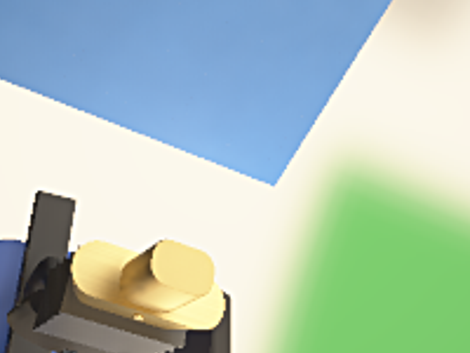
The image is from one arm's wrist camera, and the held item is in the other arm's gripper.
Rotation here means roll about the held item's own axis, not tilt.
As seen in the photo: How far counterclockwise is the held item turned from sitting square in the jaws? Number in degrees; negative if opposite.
-6

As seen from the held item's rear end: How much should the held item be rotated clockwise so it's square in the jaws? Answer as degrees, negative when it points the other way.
6
